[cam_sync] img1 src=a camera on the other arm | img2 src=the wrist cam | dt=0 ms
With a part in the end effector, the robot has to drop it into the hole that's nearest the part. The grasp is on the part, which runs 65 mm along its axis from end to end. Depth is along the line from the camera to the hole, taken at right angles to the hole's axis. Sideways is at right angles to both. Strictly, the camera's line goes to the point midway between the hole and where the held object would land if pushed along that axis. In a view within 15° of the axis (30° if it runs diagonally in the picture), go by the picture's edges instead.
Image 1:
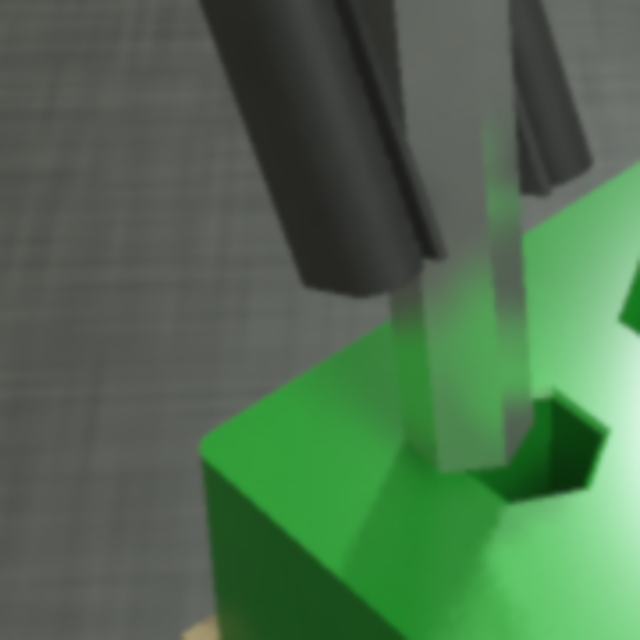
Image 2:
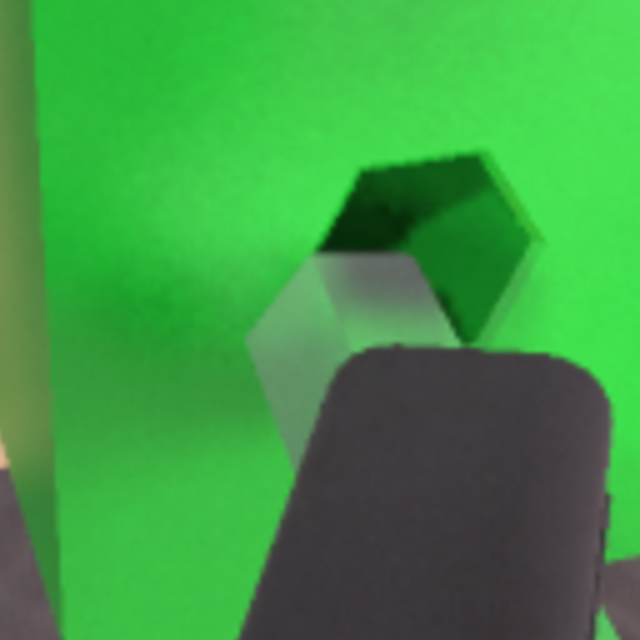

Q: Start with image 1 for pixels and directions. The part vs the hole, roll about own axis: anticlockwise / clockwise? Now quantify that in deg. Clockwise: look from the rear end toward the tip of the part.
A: 8 degrees clockwise

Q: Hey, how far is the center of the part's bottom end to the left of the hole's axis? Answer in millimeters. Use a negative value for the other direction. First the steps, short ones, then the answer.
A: Tip at x=469, y=431, hole at x=531, y=444
Gap along the axis ≈ 0.6 mm
Pushed straight in, it lands at x=469, y=435
Its miss has a component of 62.4 px to the left
Scale that way ≈ 9.27 px/mm
Offset = 62.4 / 9.27 = 6.7 mm
Answer: +6.7

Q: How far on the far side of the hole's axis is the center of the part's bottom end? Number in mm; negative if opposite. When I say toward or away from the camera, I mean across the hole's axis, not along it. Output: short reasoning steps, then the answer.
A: Image 1: tip at x=469, y=431, hole at x=531, y=444
Image 2: tip at x=346, y=334, hole at x=423, y=263
Let g be the gap along the axis, d the offset away from image 1's camera, and s the offset to the right in image 1
s ≈ -6.7 mm
In image 1 it looks 1.2 mm out along the axis: 0.69 g + 0.73 d + 0.02 s = 1.2
In image 2 it looks 0.7 mm out along the axis: 0.54 g - 0.82 d - 0.21 s = 0.7
Solving: g = 0.6 mm, d = 1.3 mm
Answer: +1.3

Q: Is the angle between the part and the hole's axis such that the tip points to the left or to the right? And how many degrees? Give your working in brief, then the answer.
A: Tip at x=469, y=431
50 mm back along its center line: x=437, y=50
If it were straight, that would be at x=469, y=60
The difference has a component of 33.3 px to the left
At about 10.52 px/mm, that's 33.3 / 10.52 = 3.2 mm
Its rear end leans asin(3.2 / 50) = 4° that way, so its tip points to the right
Answer: 4 degrees right

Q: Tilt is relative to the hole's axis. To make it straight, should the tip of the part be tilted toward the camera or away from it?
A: The tip should be tilted 2° away from the camera.
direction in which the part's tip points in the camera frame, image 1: [0.02, 0.85, 0.53]
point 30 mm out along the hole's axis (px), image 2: x=595, y=499
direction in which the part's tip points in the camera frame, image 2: [-0.31, -0.31, 0.90]
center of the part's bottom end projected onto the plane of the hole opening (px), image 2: x=344, y=330
